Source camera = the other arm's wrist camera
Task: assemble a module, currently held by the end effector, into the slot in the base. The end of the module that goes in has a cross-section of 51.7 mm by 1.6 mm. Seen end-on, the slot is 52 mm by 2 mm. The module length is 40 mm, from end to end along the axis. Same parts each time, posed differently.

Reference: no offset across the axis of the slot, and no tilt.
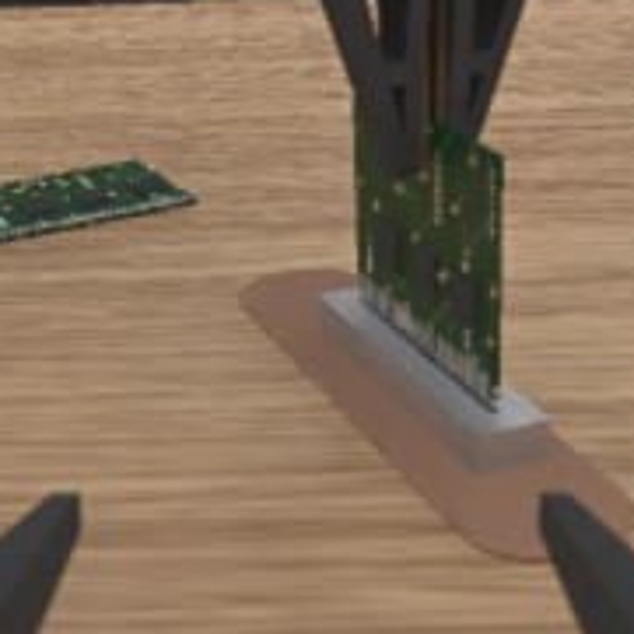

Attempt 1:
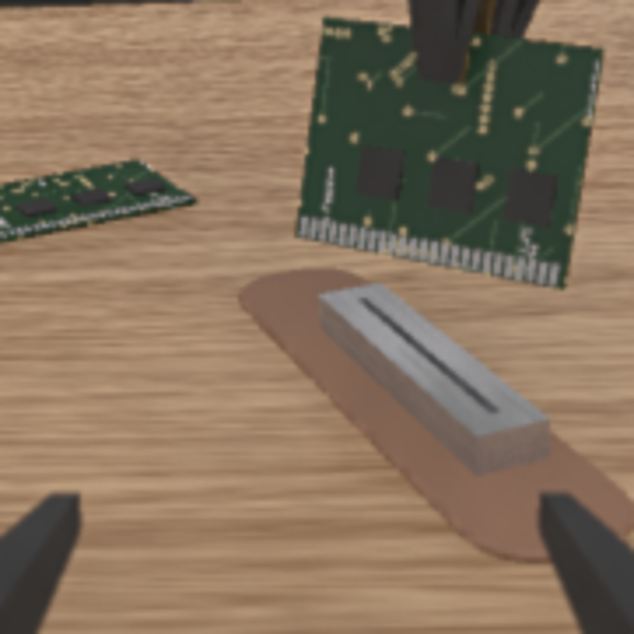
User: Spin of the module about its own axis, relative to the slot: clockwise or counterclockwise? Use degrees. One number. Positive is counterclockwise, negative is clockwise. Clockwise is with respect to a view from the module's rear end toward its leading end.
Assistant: +38.5
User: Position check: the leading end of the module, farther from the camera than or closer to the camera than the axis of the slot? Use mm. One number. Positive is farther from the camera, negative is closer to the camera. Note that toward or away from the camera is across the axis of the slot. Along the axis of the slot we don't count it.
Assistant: +9.3
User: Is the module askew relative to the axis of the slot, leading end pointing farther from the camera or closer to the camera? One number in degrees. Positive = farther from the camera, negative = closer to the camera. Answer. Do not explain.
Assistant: -14.1
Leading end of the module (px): [424, 262]
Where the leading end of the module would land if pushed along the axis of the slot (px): [424, 328]

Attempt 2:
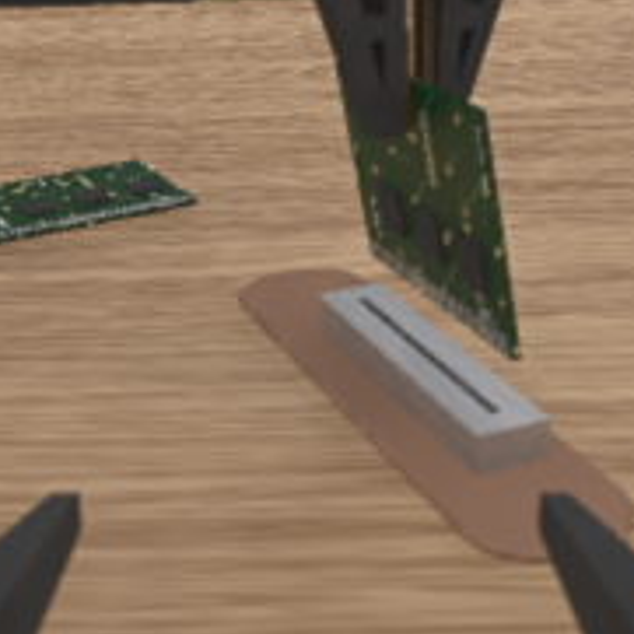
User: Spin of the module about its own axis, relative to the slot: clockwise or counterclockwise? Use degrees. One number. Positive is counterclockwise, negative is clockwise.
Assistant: 0.0
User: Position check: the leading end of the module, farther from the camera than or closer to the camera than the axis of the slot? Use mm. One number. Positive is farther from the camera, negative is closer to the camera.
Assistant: -5.2
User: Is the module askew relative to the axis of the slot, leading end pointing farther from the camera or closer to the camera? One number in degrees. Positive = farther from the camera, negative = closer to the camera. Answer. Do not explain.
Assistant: +3.7
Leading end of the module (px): [439, 303]
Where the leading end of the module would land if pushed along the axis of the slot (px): [440, 363]

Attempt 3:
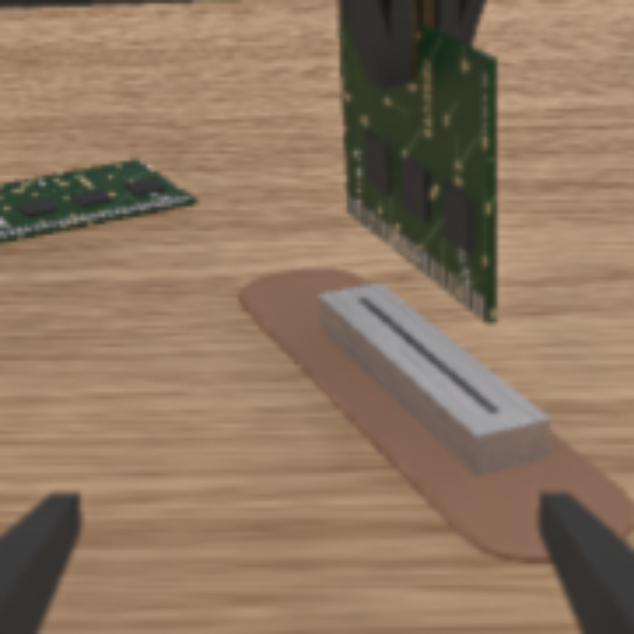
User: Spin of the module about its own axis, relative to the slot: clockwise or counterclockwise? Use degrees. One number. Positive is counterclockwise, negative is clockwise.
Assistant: 0.0
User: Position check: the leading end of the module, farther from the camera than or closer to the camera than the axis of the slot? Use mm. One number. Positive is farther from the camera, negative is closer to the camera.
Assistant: -7.7
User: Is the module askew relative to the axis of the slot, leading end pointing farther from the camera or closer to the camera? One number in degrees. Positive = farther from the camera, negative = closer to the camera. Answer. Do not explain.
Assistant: +2.1
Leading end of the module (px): [414, 263]
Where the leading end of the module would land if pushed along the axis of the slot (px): [416, 369]

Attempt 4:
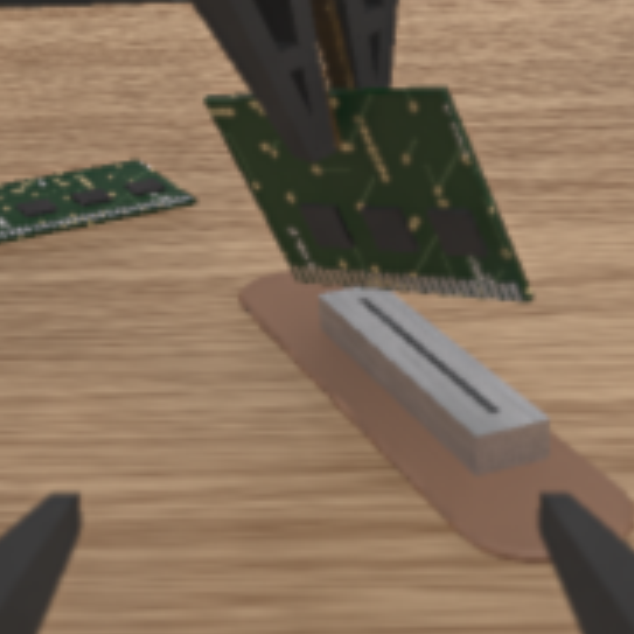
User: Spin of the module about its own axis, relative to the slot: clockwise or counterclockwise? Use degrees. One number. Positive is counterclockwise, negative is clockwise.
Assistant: +27.4
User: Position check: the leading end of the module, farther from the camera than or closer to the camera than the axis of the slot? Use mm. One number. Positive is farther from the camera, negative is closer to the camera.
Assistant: +2.2
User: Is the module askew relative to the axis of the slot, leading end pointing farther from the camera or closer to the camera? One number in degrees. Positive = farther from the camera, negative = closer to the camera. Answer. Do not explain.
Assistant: +11.3
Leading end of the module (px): [407, 289]
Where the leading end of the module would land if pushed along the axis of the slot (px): [408, 345]

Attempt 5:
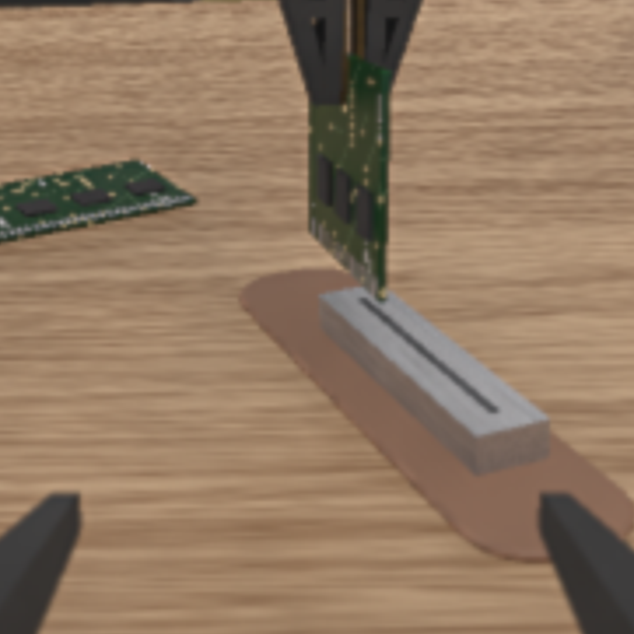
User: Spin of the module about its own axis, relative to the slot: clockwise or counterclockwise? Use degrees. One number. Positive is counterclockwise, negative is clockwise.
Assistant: -8.3
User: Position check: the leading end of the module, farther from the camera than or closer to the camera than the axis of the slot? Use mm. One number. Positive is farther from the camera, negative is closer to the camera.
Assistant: +29.7
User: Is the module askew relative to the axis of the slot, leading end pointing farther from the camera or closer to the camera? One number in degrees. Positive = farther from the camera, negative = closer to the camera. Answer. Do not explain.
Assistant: -6.0
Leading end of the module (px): [343, 264]
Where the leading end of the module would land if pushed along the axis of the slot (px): [344, 286]

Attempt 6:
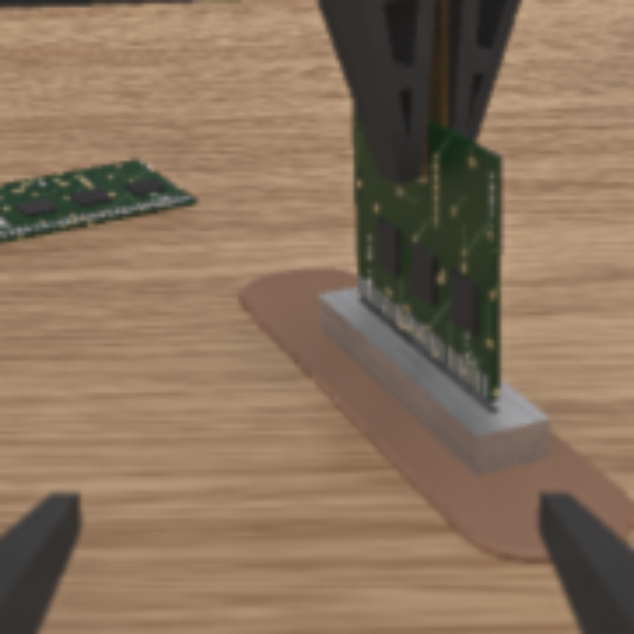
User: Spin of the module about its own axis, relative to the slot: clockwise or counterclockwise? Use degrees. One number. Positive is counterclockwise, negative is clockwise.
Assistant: 0.0
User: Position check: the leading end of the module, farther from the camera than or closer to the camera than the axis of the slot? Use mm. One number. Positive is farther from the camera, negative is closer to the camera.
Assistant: 0.0
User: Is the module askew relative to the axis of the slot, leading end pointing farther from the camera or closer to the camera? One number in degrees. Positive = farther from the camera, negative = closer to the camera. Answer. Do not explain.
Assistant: -0.3
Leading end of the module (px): [422, 342]
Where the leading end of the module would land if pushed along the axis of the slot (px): [422, 350]

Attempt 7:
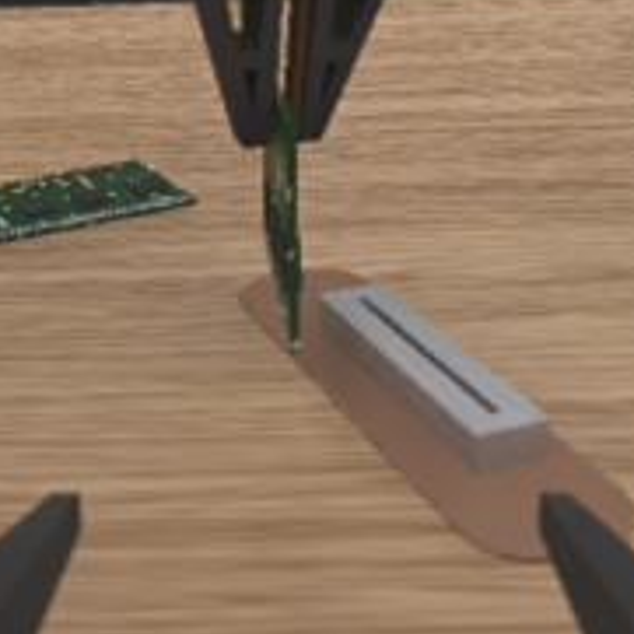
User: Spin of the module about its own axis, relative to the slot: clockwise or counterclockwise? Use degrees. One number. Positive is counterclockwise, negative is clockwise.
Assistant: -15.4
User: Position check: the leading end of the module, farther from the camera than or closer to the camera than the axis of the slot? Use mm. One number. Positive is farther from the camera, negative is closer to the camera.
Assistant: +23.8
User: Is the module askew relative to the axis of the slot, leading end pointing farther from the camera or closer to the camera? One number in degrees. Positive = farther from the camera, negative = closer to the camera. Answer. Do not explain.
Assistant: +0.6
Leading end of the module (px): [280, 295]
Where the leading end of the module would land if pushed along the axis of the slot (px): [280, 301]
